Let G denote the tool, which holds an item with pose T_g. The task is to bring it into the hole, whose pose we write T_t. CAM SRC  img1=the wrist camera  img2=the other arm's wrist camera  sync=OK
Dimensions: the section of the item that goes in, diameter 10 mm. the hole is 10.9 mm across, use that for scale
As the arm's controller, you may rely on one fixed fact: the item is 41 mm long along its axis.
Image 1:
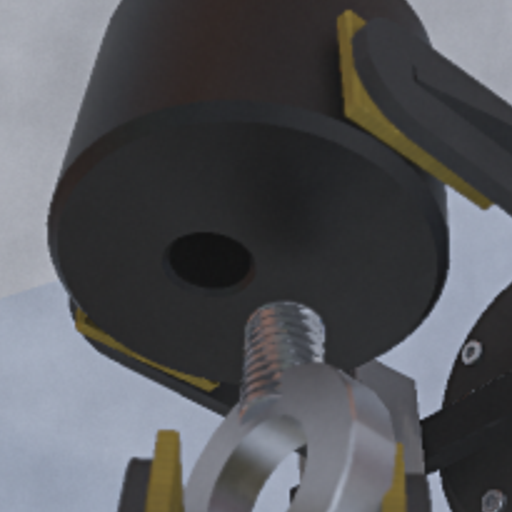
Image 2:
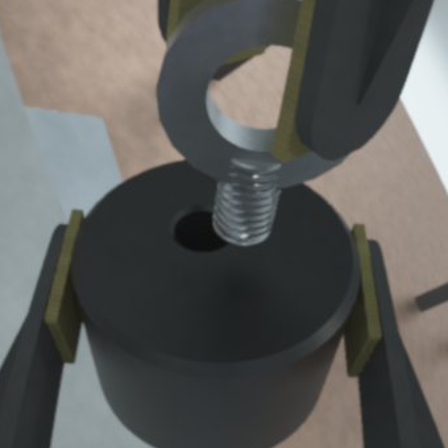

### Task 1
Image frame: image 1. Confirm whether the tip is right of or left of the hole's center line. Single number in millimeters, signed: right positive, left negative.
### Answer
10.7
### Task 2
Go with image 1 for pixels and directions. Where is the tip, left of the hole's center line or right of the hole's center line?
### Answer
Right
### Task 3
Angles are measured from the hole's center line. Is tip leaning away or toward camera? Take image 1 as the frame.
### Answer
away
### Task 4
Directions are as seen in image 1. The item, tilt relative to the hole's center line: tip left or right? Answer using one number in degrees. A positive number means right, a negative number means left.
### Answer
-0.4
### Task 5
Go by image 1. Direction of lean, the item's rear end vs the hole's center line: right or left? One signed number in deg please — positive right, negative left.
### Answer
0.4
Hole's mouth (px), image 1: (208, 265)
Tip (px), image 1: (285, 327)
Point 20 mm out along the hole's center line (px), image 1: (191, 387)
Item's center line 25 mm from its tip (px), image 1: (276, 487)
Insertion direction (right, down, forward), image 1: [0.05, -0.74, 0.67]
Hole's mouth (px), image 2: (202, 227)
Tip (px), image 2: (241, 226)
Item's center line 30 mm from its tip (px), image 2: (271, 65)
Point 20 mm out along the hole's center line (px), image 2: (205, 143)
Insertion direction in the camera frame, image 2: [-0.06, 0.81, 0.59]
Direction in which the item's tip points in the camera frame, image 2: [-0.14, 0.83, 0.54]
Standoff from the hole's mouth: 9.4 mm
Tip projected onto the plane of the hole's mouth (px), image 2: (238, 262)
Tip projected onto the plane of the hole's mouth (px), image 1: (289, 272)
